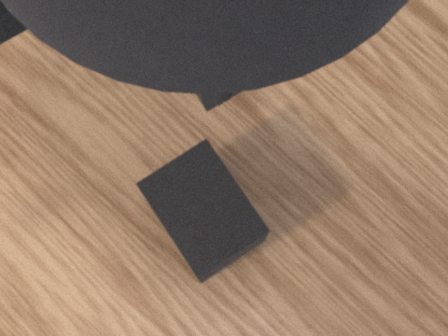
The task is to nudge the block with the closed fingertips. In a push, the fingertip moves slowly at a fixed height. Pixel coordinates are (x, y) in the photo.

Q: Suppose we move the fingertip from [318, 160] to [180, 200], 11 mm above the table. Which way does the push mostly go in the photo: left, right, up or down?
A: left

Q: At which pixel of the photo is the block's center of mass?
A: [203, 214]

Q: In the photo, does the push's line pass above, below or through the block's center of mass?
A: Above it

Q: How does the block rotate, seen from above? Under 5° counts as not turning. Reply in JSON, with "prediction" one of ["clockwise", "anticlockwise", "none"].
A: {"prediction": "anticlockwise"}
